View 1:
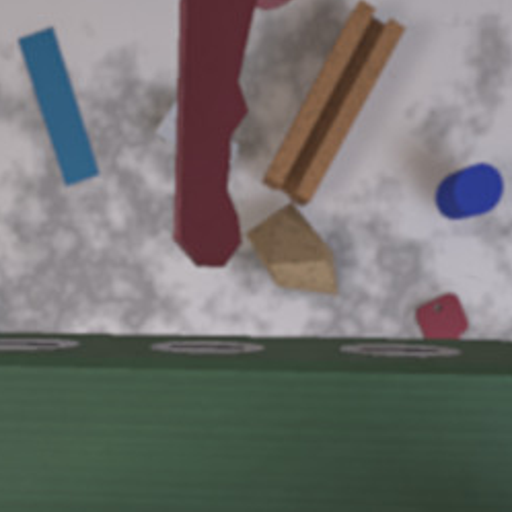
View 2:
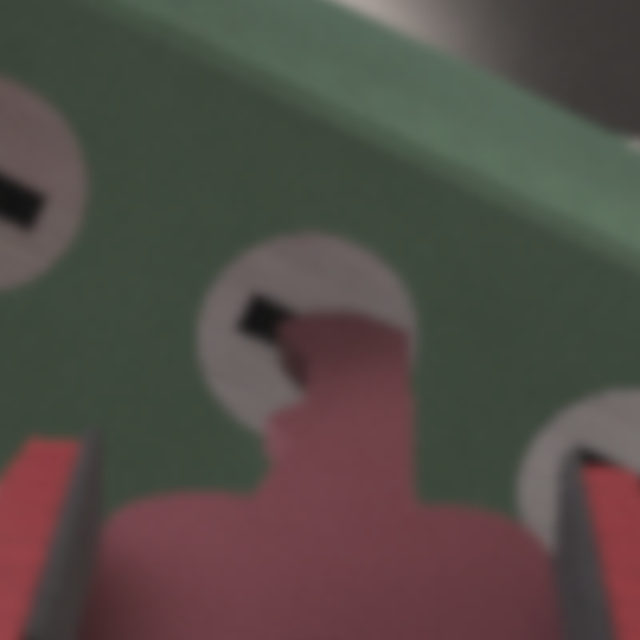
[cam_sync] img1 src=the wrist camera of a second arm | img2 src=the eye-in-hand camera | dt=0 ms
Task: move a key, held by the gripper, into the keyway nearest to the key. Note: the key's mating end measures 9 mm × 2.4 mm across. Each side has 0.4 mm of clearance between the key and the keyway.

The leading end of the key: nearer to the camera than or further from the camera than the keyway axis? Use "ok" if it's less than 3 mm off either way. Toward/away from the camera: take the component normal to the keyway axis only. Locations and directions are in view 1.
nearer

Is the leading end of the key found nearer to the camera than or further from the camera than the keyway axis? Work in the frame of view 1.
nearer

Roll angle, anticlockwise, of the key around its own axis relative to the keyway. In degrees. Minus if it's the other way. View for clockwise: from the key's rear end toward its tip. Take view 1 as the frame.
24

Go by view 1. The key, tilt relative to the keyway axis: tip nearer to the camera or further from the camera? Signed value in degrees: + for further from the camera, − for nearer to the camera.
-2

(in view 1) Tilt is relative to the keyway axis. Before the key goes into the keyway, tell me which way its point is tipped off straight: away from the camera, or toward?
Toward

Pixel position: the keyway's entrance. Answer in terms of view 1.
[207, 347]

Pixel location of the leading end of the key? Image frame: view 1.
[210, 267]

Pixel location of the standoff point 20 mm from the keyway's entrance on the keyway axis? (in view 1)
[210, 183]

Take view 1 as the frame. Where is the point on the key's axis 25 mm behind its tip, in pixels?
[219, 37]

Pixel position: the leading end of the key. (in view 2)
[335, 327]

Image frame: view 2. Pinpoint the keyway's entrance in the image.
[307, 340]

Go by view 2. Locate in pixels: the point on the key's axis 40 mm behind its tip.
[320, 629]

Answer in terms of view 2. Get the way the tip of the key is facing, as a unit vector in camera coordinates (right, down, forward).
[0.09, -0.41, 0.91]

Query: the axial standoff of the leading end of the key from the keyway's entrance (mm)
10.0 mm

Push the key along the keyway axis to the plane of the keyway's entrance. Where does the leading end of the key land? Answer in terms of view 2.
[333, 279]

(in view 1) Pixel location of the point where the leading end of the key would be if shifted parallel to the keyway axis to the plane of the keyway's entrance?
[208, 350]
